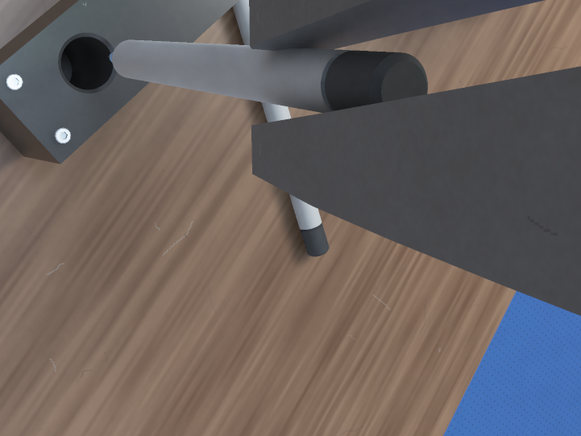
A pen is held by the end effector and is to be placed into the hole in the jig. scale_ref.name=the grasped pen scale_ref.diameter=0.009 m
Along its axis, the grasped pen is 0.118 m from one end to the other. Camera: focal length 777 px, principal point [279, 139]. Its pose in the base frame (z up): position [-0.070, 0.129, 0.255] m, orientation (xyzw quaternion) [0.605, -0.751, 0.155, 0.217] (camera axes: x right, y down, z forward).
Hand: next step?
Tilt the pen's back end 5° up in the image and 3° farther from the camera, pivoting on its leading end. Then guide it straight in.
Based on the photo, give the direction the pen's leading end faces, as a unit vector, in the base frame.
[0.09, -0.04, -1.00]
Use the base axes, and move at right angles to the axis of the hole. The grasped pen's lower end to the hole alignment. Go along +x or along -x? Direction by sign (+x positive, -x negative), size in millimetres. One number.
-0.6
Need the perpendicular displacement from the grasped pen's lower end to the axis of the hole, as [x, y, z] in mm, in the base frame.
[-0.6, -0.9, 0.0]
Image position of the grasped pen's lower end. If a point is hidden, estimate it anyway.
[109, 56]
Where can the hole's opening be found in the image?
[88, 63]
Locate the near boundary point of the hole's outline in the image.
[62, 67]
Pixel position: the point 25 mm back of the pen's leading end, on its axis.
[143, 60]
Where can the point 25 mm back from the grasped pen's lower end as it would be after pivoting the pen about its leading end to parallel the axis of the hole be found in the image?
[146, 49]
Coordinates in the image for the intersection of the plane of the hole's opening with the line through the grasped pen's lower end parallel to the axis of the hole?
[85, 61]
